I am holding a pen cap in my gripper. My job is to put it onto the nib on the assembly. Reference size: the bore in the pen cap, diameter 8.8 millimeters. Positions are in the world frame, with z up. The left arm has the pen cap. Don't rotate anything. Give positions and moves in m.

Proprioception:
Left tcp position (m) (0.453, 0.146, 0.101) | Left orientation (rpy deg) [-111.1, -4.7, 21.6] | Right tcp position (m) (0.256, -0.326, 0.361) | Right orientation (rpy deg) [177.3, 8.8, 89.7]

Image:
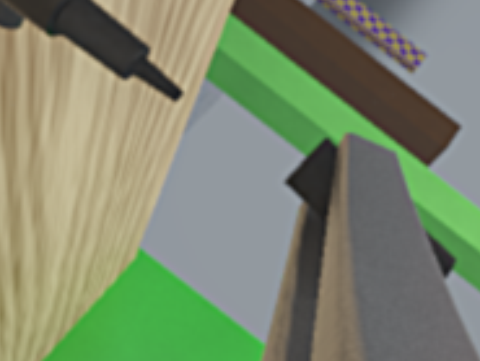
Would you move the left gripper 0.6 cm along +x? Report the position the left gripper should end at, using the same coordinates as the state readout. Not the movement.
(0.459, 0.146, 0.101)
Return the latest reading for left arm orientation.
[-111.1, -4.7, 21.6]
